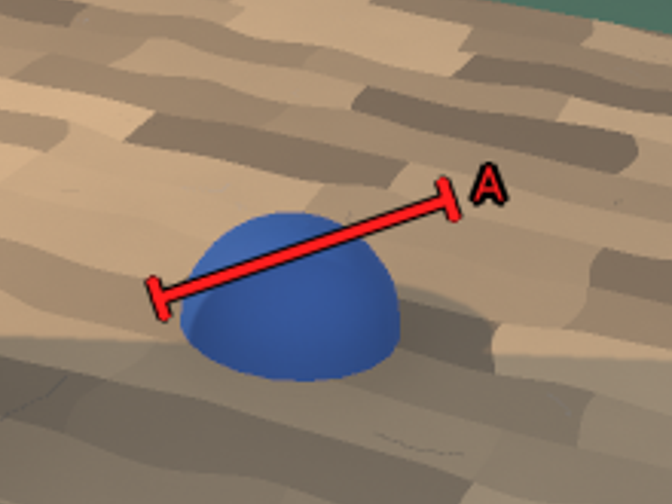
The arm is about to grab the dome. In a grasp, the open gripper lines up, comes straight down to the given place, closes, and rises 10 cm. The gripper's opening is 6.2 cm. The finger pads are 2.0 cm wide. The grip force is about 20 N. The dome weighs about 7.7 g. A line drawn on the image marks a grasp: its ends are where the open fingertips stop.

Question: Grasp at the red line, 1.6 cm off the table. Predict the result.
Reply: It slips out of the fingers as they lift.
